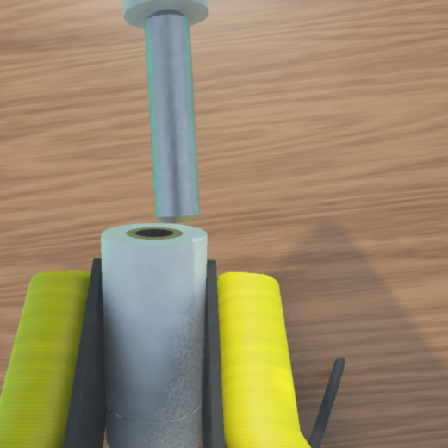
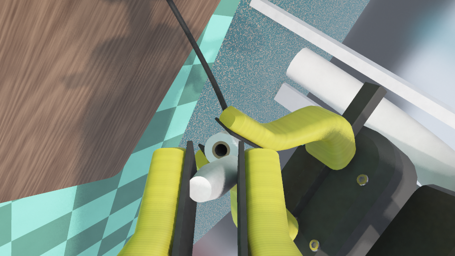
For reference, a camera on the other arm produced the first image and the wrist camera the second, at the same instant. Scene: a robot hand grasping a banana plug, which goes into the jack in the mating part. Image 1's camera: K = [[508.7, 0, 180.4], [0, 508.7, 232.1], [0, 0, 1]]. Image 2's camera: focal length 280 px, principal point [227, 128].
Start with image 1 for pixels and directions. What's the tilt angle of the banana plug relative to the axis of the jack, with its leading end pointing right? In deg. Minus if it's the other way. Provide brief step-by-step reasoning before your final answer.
Leading end at [178, 222]
10 mm back along its center line: [171, 108]
If it were straight, that would be at [179, 106]
The difference has a component of 7.3 px left
At about 11.54 px/mm, that's 7.3 / 11.54 = 0.6 mm
Its rear end leans asin(0.6 / 10) = 3° that way, so its leading end points right
=> 3
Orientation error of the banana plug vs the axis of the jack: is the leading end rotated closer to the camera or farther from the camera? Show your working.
If it were straight, the banana plug would be seen about 79° from end-on
It's seen about 87° from end-on
Its rear end leans 87 - 79 = 8° farther from the camera, so its leading end points closer to the camera
=> closer
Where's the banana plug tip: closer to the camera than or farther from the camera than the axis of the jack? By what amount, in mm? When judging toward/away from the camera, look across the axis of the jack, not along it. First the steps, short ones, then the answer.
Leading end at [178, 222], jack at [154, 233]
Gap along the axis ≈ 2.9 mm
Pushed straight in, it lands at [177, 253]
Its miss has a component of 20.4 px closer to the camera
Scale that way ≈ 2.33 px/mm
Offset = 20.4 / 2.33 = 8.8 mm
=> closer, 8.8 mm
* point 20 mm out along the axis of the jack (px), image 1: [154, 35]
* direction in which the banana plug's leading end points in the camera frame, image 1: [0.06, 1.00, 0.07]
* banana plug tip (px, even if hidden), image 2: [246, 159]
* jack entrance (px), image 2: [221, 150]
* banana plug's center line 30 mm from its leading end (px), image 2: [215, 178]
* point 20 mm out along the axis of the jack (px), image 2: [209, 160]
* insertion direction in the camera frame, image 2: [0.13, -0.05, 0.99]
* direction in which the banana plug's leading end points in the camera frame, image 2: [0.29, -0.03, 0.96]
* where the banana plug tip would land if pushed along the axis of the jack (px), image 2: [247, 158]
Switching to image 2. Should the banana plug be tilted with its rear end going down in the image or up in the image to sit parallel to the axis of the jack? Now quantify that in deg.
down, 1°
